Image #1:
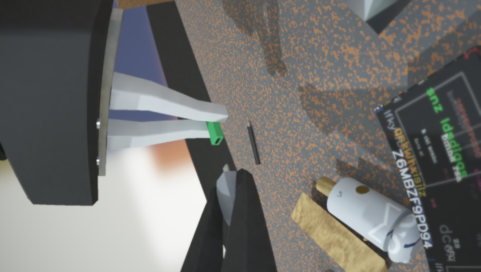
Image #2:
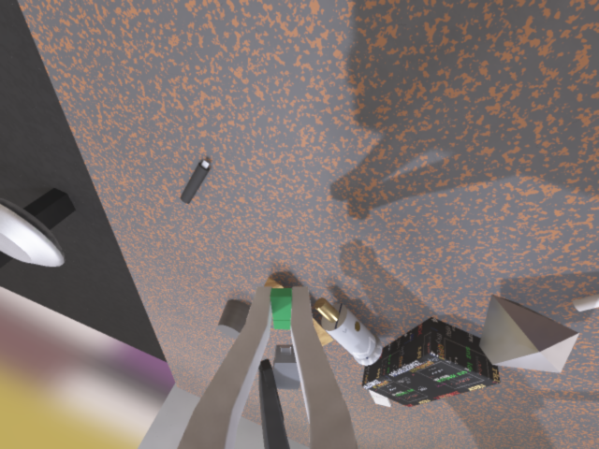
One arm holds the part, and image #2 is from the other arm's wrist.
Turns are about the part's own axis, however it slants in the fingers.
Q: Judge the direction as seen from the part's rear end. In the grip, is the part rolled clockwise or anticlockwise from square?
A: Anticlockwise

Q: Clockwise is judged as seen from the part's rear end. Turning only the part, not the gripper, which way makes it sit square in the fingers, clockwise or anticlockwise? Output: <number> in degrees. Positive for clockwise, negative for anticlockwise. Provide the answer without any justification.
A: +23
